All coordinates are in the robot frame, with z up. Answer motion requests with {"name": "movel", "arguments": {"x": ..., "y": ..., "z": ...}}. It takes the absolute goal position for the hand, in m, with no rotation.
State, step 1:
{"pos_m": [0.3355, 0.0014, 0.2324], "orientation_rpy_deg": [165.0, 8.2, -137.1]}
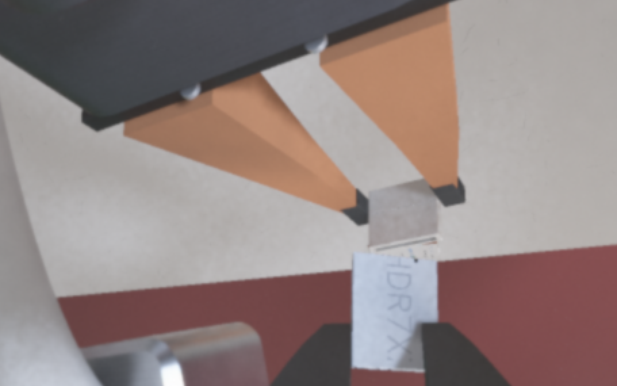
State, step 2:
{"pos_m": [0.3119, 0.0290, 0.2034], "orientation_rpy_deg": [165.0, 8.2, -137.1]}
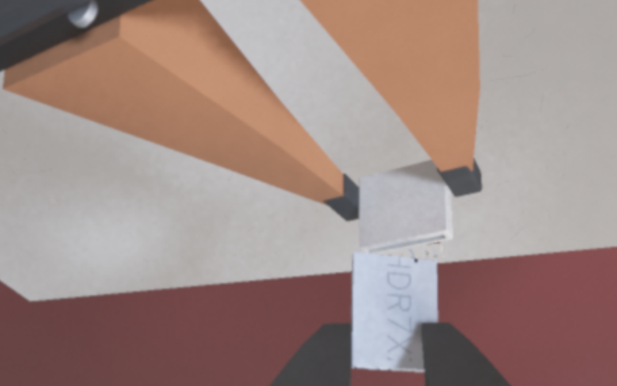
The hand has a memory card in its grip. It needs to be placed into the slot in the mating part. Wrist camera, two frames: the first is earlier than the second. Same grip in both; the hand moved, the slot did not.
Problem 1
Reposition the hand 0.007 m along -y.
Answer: {"name": "movel", "arguments": {"x": 0.3119, "y": 0.0220, "z": 0.2034}}
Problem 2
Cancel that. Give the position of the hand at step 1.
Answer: [0.3355, 0.0014, 0.2324]
